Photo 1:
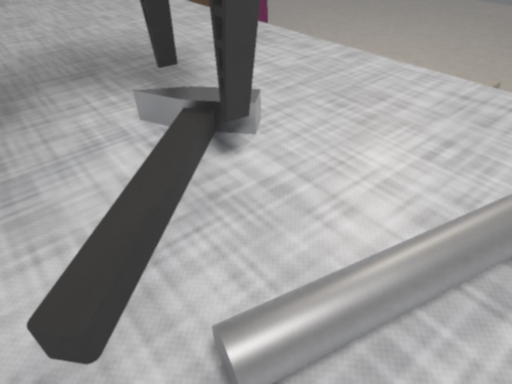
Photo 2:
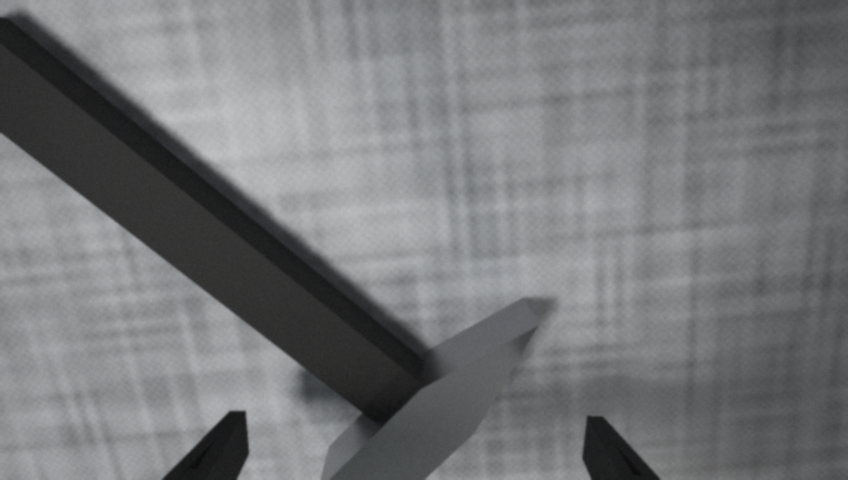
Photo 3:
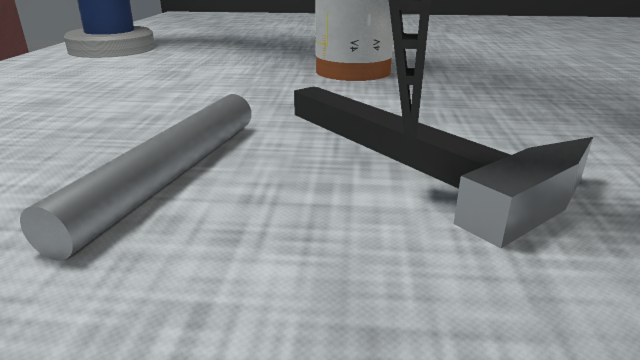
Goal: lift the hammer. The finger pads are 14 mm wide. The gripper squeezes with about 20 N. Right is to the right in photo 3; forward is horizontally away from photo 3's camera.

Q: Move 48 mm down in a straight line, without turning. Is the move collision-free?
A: No
